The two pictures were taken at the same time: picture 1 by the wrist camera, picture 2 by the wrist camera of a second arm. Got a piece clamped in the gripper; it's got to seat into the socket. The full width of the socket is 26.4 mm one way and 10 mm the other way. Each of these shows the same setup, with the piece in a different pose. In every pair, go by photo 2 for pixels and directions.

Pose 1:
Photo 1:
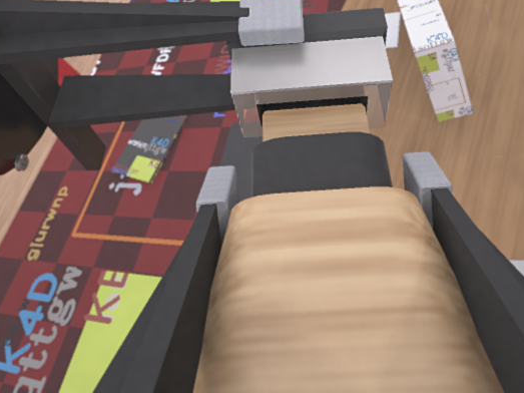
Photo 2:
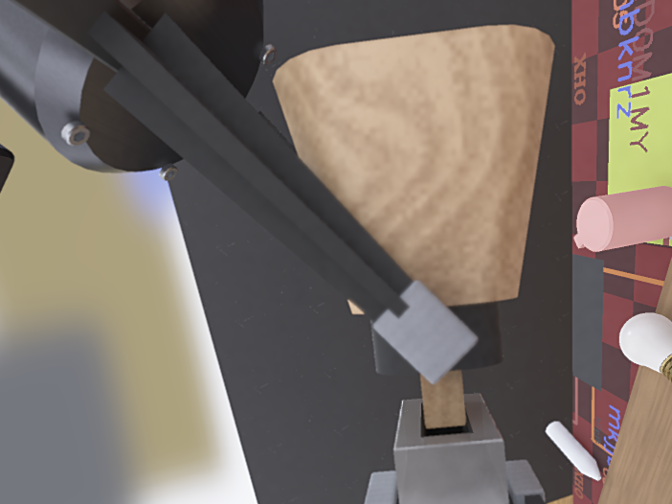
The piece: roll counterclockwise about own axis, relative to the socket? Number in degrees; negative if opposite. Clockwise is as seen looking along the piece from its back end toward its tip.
0
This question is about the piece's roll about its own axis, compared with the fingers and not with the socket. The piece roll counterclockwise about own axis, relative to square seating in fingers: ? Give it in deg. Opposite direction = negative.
0
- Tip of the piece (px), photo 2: (443, 411)
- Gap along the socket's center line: 1.2 mm

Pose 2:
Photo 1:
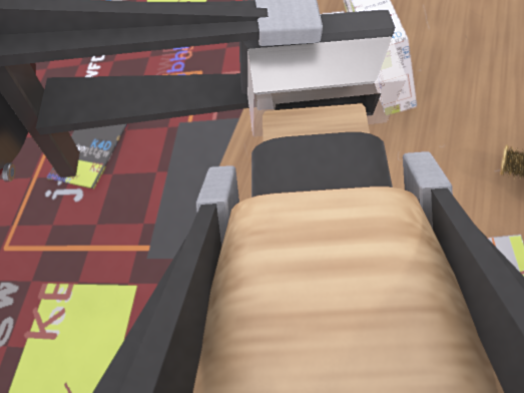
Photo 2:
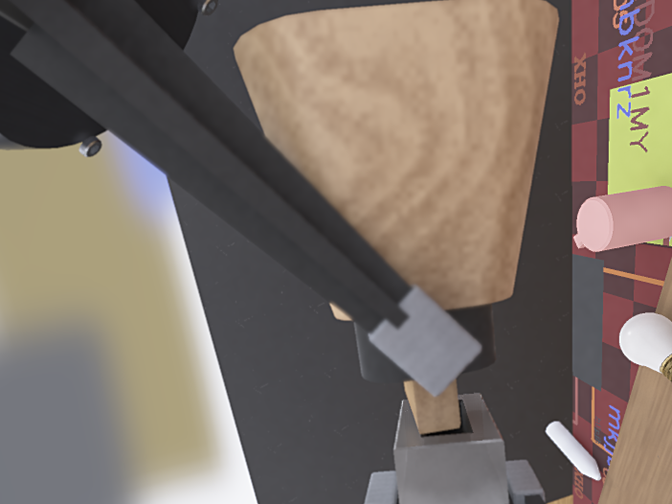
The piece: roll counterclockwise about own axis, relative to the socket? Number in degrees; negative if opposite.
8
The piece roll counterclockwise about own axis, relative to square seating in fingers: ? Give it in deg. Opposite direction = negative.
0
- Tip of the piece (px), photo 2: (430, 409)
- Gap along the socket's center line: 3.2 mm
